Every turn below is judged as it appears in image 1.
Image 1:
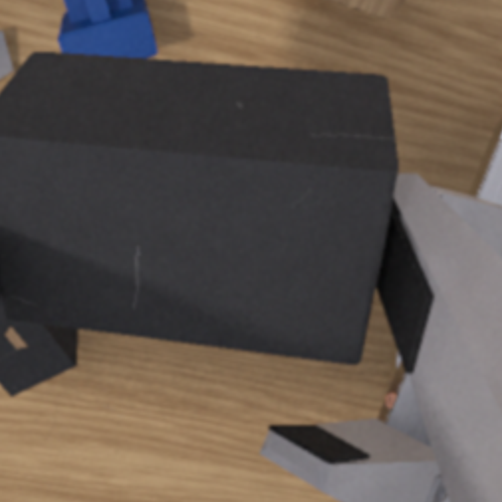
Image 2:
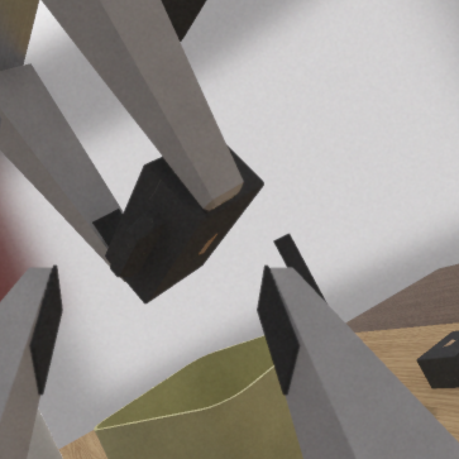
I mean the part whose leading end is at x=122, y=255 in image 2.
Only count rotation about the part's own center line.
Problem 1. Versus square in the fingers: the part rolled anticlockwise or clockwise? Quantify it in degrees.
Clockwise, 11°
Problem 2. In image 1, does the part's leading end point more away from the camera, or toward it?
Away
